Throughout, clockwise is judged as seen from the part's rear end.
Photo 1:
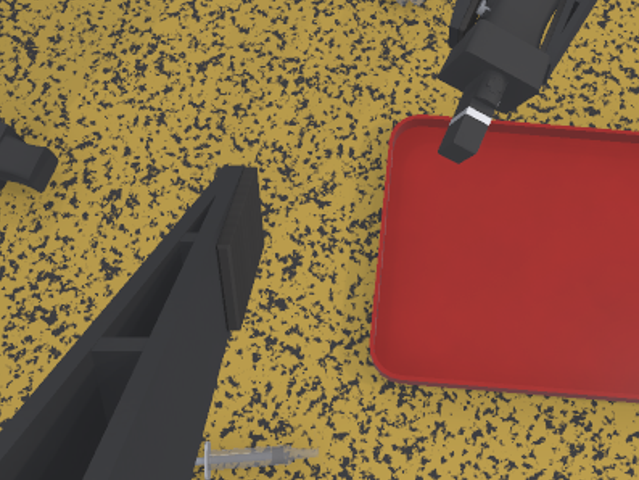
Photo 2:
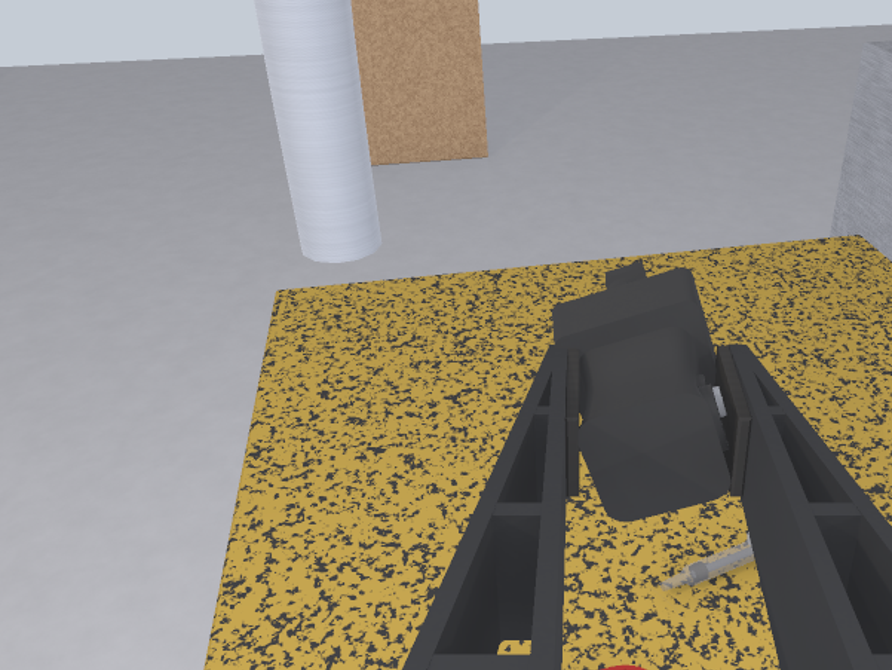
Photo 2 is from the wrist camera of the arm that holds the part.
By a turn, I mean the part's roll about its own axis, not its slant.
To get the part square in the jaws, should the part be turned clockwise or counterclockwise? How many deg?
18° clockwise

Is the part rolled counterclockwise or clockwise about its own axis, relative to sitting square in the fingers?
counterclockwise
